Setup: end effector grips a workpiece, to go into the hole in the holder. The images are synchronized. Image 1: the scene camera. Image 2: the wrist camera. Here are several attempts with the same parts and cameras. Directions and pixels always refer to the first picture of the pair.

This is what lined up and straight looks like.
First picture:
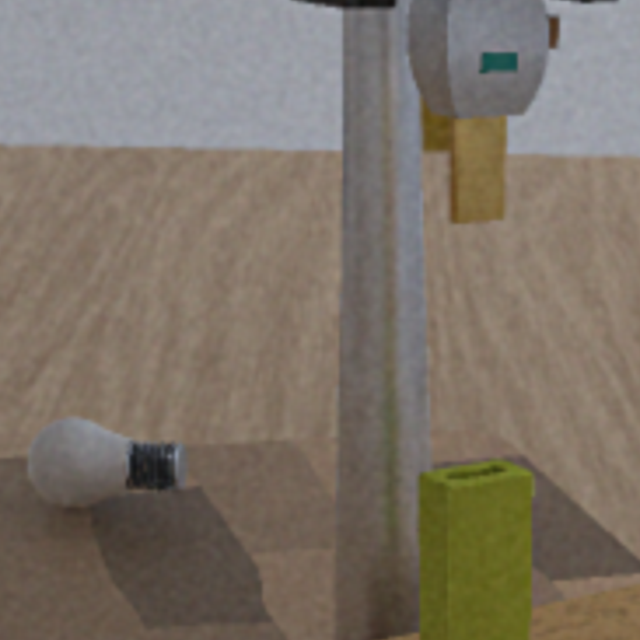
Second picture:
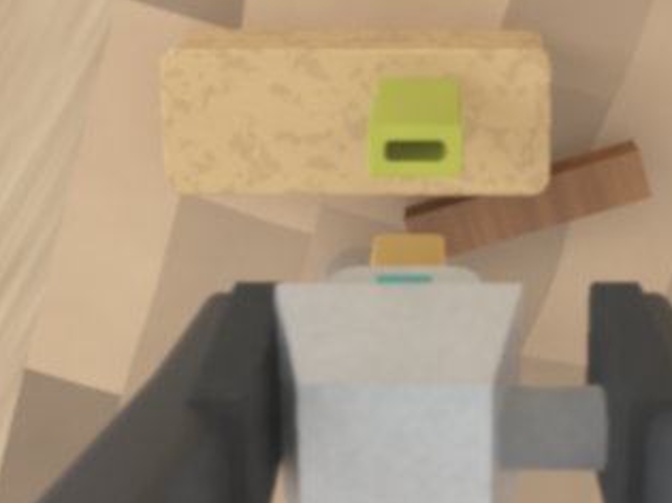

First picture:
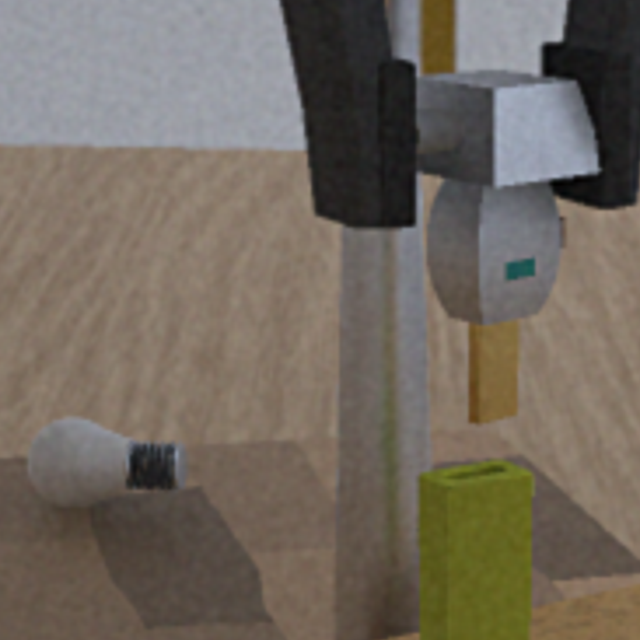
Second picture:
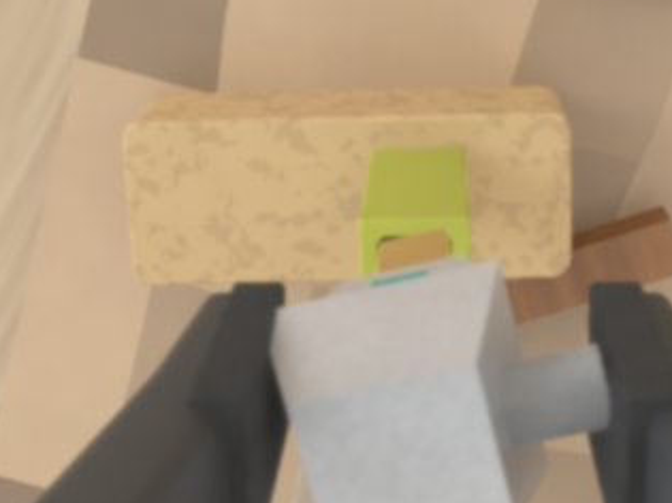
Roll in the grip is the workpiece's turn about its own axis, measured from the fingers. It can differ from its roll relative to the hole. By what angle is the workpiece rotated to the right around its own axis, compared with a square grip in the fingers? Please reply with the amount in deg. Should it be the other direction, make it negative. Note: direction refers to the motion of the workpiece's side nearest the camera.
13.4
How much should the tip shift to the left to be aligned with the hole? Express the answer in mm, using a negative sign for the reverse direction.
2.8
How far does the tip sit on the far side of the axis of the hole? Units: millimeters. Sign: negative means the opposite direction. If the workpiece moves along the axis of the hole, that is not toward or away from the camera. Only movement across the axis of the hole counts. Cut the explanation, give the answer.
-4.6
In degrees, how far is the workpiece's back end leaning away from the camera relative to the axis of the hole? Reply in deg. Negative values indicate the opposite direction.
0.0
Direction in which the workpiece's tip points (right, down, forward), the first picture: [-0.04, 0.94, 0.33]
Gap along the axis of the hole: 10.6 mm

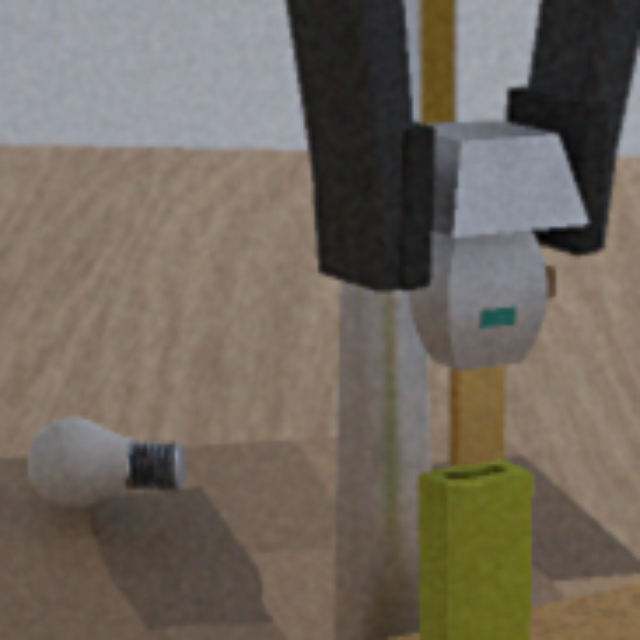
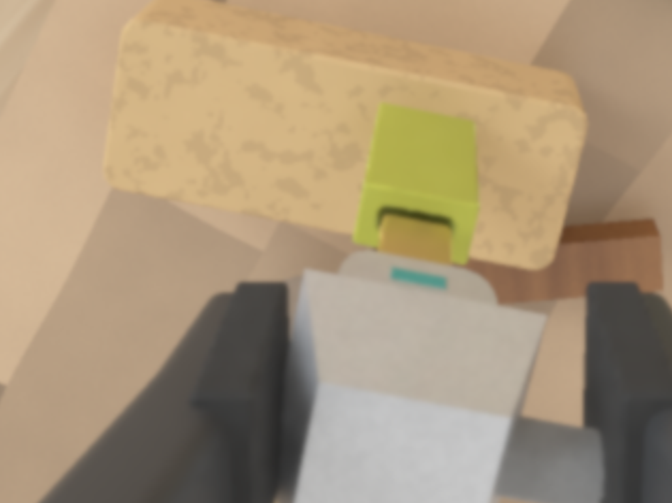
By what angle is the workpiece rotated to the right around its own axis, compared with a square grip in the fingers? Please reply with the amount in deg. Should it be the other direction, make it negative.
-11.7
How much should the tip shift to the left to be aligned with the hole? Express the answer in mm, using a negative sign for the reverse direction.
0.2
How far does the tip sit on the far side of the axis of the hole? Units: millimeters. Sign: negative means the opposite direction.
-0.3
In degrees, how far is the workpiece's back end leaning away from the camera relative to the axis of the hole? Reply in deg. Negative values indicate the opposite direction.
0.0
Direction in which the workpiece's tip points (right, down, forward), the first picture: [-0.04, 0.94, 0.33]
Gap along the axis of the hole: 1.9 mm
